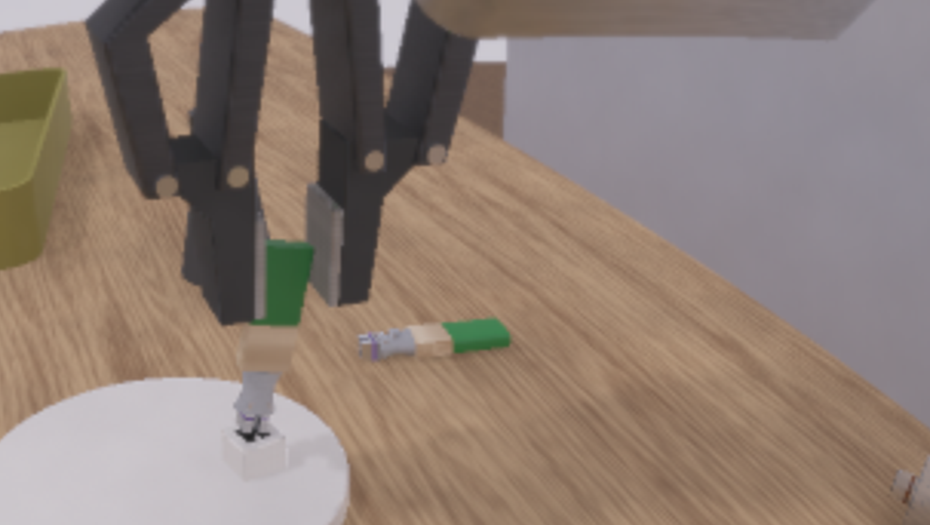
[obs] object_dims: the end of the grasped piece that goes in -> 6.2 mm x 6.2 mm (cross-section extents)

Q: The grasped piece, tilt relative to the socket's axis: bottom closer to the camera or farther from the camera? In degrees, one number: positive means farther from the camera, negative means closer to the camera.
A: -6
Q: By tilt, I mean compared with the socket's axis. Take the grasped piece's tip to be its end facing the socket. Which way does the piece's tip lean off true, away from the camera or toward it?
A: Toward
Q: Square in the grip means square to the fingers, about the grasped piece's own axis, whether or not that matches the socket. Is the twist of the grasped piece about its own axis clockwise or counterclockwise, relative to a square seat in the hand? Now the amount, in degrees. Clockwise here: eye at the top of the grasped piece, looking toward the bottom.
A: Hard to tell from this view: somewhere between 37 degrees clockwise and 16 degrees counterclockwise. I'd look again from closer, or from another side.
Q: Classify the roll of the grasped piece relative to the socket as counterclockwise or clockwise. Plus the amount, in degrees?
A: Unclear from this view: probably between 42 degrees clockwise and 11 degrees counterclockwise. A closer look or another angle would help.
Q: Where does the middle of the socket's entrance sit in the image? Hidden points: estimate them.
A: (253, 432)
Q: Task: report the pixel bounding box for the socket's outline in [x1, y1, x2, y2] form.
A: [236, 423, 269, 442]
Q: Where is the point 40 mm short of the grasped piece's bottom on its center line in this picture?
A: (280, 276)
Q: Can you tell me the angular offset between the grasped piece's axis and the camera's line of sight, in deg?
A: 64 degrees
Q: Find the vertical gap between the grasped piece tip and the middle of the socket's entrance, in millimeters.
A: 1 mm
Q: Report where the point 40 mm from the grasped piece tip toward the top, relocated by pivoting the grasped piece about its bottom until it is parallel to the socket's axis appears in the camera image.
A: (243, 280)
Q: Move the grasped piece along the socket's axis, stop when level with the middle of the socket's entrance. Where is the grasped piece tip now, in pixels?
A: (250, 430)
